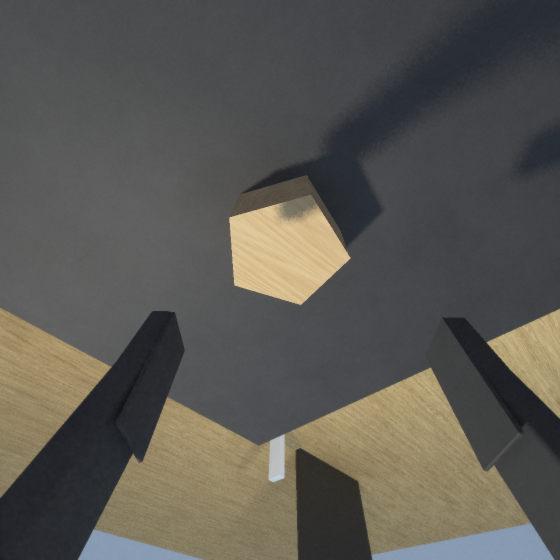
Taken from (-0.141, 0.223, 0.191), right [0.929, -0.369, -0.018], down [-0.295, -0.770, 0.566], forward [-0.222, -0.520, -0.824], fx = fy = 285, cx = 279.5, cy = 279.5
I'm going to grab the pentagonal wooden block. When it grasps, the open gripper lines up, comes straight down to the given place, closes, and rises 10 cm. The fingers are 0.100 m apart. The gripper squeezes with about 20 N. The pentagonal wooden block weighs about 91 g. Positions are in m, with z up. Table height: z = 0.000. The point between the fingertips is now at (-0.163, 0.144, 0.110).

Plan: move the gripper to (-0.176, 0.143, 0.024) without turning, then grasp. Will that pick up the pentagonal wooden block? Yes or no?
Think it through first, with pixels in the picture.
Open fingertips: (204, 244) and (356, 247)
Their height above the table: 0.024 m
Way in: clear.
The fingers overlap it by 0.016 m from their tips.
Width at the pads: 0.072 m
Once gripped, the pads press on it head-on.
Weight: about 91 g
Center of mass: (285, 241), 0.005 m horizontally from the middle of where it's gripped
The pads can hold that.
Answer: Yes

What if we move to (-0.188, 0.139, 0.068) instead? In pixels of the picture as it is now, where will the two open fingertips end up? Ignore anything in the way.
(170, 293) and (353, 297)

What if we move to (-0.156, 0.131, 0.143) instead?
(190, 424) and (503, 432)

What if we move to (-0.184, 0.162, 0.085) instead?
(137, 277) and (357, 281)

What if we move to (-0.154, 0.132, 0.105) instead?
(218, 336) and (453, 341)

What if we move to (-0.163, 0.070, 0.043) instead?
(264, 333) and (402, 336)

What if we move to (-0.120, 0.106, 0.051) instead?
(305, 285) and (472, 289)

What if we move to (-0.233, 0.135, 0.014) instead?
(147, 271) and (280, 273)
